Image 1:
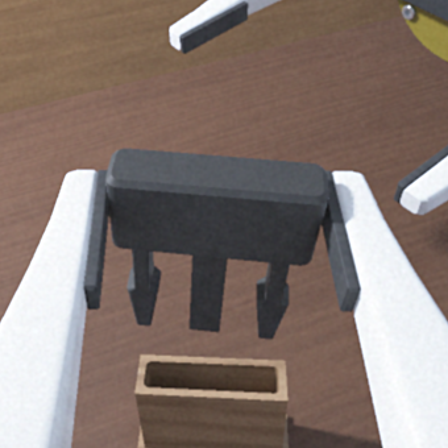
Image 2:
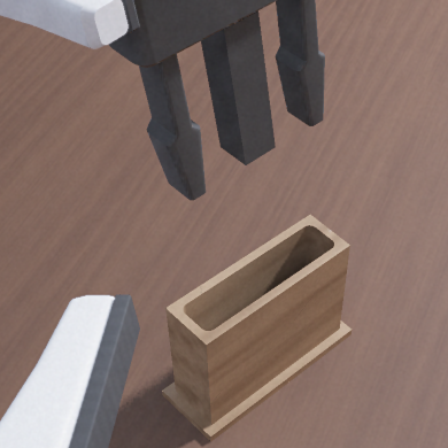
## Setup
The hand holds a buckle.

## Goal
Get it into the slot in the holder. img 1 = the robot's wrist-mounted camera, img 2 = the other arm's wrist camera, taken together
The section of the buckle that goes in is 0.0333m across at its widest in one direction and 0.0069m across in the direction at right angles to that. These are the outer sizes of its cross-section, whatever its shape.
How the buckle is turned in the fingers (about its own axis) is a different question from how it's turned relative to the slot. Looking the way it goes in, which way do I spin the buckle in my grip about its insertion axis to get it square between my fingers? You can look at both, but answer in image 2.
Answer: Counterclockwise

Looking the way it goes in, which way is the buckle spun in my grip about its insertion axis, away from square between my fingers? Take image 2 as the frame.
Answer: Clockwise

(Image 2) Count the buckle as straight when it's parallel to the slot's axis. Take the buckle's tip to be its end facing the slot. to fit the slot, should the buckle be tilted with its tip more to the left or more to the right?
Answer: left

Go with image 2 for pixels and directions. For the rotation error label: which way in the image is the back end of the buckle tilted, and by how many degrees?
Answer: Left, 7°

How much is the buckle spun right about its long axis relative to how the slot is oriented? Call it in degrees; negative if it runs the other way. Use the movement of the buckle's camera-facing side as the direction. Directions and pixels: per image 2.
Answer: -2

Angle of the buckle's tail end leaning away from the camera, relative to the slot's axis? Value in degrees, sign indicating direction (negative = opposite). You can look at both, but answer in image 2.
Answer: 1

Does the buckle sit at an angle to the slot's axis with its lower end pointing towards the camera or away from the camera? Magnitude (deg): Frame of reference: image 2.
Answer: towards, 1°

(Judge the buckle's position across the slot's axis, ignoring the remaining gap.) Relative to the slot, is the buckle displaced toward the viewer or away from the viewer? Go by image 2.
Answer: Away from the viewer

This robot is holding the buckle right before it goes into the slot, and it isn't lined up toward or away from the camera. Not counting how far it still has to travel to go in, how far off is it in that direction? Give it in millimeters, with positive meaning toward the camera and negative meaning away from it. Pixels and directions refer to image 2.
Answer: -3.6 mm
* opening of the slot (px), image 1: (211, 376)
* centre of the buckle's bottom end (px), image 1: (205, 318)
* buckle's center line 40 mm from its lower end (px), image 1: (215, 192)
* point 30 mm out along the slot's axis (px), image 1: (208, 300)
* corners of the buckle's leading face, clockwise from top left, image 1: (140, 299), (273, 313), (273, 339), (136, 324)
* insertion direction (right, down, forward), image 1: [0.07, 0.76, 0.65]
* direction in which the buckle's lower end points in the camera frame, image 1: [0.01, 0.69, 0.72]
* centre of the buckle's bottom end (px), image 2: (248, 149)
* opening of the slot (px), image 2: (261, 275)
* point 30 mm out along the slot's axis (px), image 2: (263, 158)
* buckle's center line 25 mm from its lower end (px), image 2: (228, 20)
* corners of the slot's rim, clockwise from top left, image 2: (179, 308), (310, 223), (337, 244), (207, 333)
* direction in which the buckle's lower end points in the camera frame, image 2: [0.02, 0.61, 0.79]
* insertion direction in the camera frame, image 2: [-0.10, 0.60, 0.79]
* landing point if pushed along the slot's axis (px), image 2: (248, 261)
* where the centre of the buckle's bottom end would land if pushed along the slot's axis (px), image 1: (208, 391)

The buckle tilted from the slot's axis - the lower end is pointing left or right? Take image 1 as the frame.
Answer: left
